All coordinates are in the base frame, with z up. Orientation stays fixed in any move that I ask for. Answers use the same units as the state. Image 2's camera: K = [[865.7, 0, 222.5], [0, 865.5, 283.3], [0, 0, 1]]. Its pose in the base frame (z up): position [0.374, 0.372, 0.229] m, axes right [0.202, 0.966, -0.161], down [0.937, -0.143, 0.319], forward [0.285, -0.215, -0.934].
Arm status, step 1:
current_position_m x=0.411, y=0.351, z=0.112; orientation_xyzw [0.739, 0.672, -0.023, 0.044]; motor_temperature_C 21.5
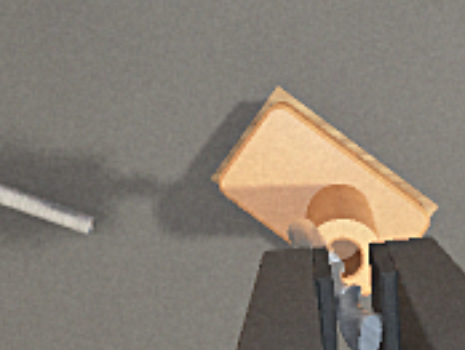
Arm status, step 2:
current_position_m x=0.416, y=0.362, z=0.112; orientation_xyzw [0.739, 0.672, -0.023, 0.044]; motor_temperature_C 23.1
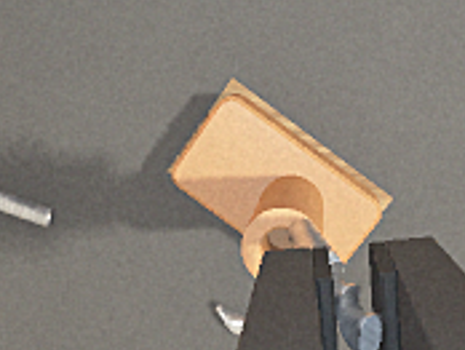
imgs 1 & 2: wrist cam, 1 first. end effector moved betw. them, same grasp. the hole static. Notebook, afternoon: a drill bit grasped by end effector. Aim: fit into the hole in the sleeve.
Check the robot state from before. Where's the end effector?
x=0.416, y=0.362, z=0.112
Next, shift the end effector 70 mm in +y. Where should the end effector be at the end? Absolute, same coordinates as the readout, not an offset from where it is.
x=0.416, y=0.432, z=0.112
